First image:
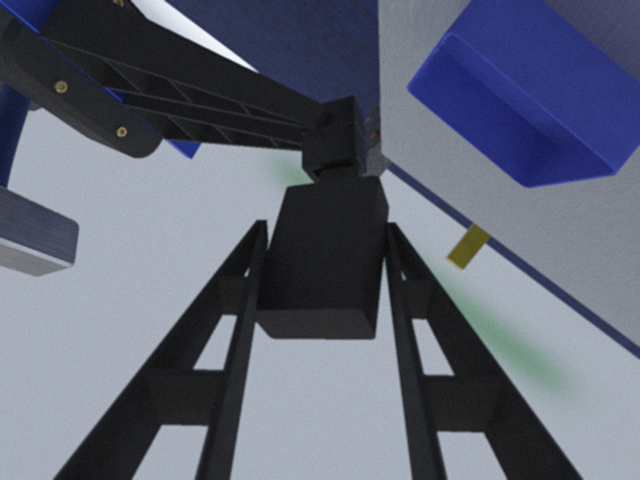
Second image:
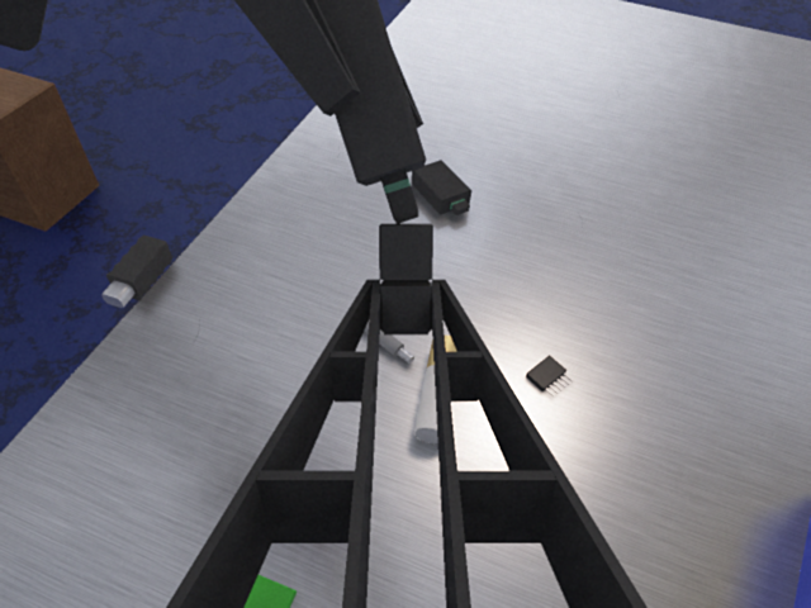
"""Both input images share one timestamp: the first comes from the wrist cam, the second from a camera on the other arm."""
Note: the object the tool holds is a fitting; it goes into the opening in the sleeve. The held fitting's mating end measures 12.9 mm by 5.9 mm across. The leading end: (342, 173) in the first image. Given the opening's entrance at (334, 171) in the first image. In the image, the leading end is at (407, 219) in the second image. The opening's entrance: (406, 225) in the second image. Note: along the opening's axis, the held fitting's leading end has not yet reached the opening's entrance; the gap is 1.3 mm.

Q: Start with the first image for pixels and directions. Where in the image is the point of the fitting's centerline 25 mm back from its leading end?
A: (330, 234)
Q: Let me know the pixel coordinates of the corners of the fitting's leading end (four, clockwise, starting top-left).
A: (323, 169), (357, 165), (362, 177), (328, 181)
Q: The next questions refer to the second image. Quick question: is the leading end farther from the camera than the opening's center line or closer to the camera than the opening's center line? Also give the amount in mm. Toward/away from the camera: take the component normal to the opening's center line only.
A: 2.5 mm farther
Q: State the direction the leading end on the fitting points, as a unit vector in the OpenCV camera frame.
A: [0.31, 0.94, 0.16]
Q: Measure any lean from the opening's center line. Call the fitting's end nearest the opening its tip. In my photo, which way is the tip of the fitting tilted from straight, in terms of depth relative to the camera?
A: Away from the camera
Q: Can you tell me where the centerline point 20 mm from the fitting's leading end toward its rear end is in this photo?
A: (380, 134)
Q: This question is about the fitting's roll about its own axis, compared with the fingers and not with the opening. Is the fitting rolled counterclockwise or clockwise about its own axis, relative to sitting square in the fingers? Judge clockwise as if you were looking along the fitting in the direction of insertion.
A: Counterclockwise
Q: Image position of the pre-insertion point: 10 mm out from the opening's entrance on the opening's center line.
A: (406, 180)
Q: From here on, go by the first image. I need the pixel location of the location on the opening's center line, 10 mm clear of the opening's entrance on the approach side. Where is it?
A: (335, 199)
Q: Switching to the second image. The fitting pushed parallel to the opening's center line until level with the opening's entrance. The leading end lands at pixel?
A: (407, 225)
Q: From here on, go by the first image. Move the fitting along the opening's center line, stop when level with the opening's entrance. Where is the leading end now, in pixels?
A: (342, 170)
